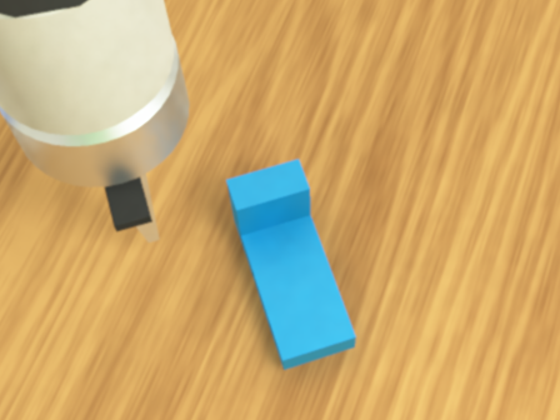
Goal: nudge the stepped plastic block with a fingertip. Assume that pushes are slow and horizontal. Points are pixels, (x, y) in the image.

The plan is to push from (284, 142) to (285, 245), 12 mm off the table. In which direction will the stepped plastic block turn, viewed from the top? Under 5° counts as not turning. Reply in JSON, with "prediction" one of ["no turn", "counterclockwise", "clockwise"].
{"prediction": "no turn"}
